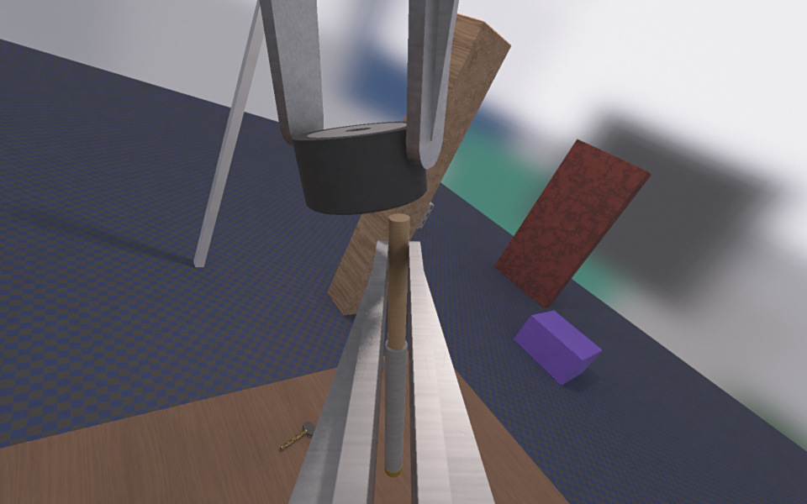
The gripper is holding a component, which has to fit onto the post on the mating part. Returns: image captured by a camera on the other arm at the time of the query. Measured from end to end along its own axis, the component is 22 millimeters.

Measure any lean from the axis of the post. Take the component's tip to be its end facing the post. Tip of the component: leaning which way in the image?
Right
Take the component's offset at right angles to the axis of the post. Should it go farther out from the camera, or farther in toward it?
Farther out from the camera, 7 mm.
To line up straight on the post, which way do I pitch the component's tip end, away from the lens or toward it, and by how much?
Away from the lens, 5°
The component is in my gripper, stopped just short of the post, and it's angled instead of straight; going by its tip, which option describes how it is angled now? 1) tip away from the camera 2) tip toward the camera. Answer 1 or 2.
2
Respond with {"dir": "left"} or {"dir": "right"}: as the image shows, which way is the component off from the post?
{"dir": "left"}
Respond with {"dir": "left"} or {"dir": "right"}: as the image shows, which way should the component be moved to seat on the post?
{"dir": "right"}
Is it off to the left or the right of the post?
left
